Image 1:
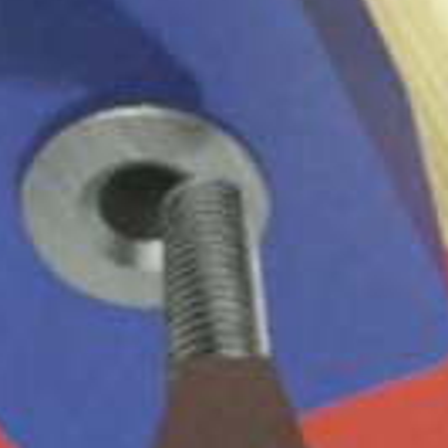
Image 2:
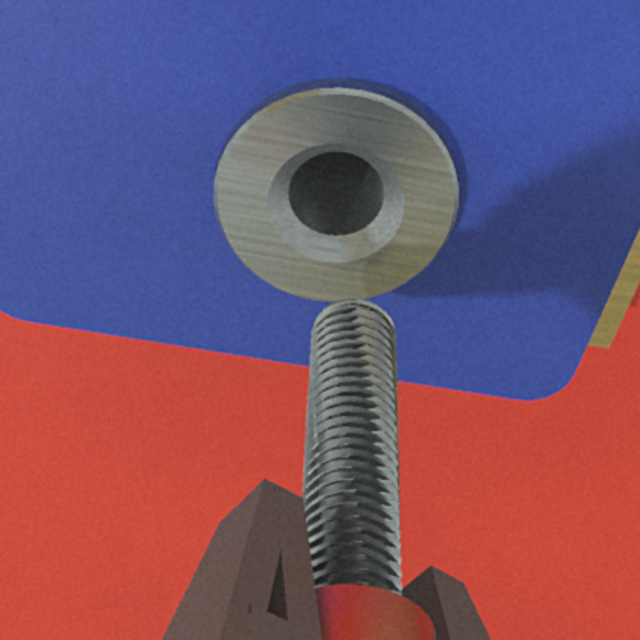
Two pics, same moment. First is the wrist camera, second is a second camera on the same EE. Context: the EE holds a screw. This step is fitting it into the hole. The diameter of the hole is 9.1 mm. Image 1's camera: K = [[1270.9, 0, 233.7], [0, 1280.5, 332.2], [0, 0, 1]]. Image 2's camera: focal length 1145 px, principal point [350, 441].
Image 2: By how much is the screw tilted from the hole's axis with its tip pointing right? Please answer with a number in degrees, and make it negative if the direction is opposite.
1.1

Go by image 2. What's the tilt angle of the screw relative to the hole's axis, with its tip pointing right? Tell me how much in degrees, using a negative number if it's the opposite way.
1.1

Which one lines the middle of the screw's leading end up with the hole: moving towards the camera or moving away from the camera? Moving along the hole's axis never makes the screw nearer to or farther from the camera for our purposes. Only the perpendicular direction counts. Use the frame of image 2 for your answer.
towards

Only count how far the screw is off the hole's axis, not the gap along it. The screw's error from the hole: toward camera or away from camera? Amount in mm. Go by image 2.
Away from camera, 8.6 mm.

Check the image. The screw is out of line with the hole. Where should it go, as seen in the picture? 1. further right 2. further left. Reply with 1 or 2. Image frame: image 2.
2

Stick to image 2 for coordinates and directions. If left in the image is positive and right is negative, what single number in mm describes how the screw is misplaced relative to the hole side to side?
-1.6 mm
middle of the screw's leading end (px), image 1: [207, 211]
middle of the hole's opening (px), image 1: [145, 216]
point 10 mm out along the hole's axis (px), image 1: [143, 287]
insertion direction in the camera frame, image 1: [-0.03, -0.68, 0.73]
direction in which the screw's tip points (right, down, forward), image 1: [-0.05, -0.69, 0.73]
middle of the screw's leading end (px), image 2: [353, 330]
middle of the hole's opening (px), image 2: [336, 205]
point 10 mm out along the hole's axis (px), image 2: [336, 266]
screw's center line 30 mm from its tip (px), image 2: [349, 579]
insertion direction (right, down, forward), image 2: [-0.01, -0.68, 0.73]
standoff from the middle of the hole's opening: 8.0 mm
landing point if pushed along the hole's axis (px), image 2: [353, 281]
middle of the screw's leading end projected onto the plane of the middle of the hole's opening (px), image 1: [206, 156]

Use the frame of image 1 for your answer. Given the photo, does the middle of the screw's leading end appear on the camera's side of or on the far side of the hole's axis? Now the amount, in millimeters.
camera's side, 6.8 mm

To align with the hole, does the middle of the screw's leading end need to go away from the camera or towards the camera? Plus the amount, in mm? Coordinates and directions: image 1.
away, 6.8 mm
